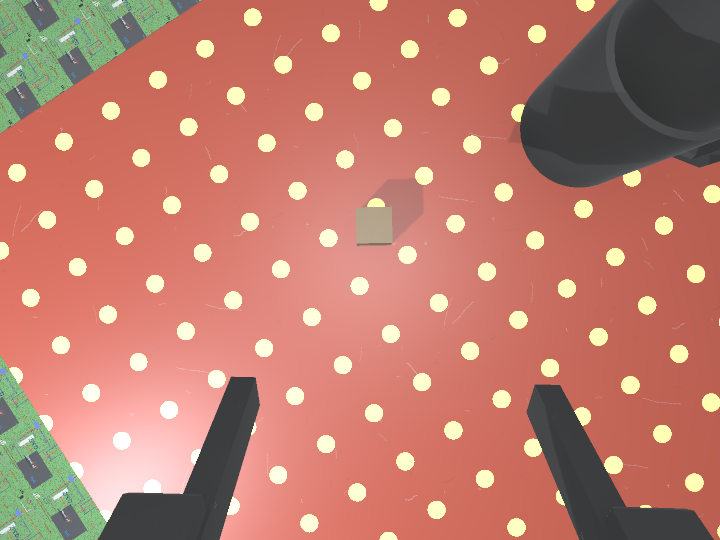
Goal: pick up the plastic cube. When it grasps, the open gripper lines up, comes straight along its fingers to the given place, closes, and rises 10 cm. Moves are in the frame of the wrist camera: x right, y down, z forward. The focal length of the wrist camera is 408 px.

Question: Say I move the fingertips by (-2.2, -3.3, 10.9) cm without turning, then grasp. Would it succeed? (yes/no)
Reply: no

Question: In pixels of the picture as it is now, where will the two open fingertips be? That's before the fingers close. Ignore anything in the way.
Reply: (267, 281) and (417, 284)

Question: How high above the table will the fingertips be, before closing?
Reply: 1.1 cm

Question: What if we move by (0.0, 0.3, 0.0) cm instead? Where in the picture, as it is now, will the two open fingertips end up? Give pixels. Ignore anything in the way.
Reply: (258, 398) and (529, 405)

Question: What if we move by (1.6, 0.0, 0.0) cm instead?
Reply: (308, 387) and (579, 394)

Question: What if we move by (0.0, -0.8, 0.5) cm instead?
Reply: (262, 361) and (523, 367)

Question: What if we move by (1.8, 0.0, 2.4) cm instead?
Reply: (319, 371) and (549, 376)
